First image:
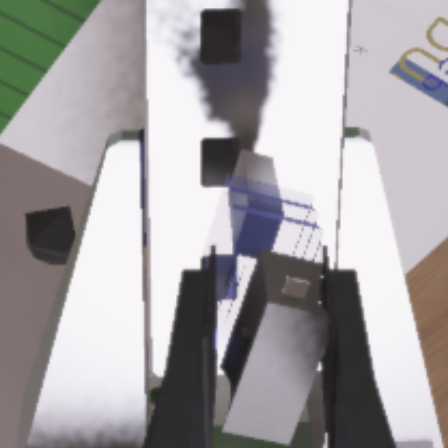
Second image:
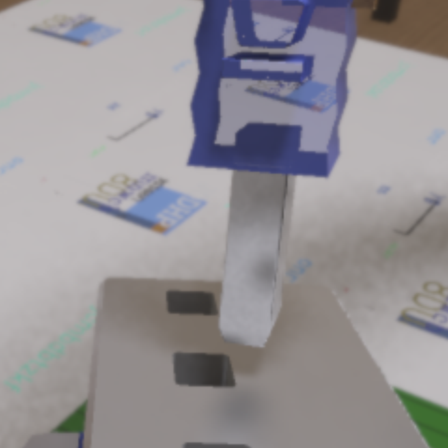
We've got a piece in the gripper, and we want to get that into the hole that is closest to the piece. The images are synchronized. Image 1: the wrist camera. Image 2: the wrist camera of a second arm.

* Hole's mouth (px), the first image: [219, 162]
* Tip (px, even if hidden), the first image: [249, 170]
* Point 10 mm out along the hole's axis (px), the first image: [222, 188]
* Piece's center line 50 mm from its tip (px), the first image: [273, 338]
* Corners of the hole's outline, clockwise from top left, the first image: [200, 137], [240, 136], [239, 187], [200, 188]
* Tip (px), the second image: [248, 334]
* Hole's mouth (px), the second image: [203, 369]
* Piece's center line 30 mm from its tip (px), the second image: [278, 49]
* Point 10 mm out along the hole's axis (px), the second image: [210, 287]
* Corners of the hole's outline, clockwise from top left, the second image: [171, 351], [228, 354], [236, 387], [175, 385]
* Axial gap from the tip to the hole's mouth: 4.3 mm
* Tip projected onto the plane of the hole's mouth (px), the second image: [244, 368]
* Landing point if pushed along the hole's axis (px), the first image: [247, 159]

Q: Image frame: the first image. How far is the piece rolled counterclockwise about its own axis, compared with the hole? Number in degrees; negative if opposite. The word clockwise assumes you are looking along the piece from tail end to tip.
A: -16

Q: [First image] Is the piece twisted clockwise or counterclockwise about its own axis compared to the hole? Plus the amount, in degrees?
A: Clockwise, 16°

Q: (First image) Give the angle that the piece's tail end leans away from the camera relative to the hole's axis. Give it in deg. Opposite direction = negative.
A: -1

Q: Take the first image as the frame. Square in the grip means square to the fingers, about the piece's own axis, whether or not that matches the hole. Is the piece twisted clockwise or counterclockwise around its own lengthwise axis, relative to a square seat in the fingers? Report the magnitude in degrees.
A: Clockwise, 17°
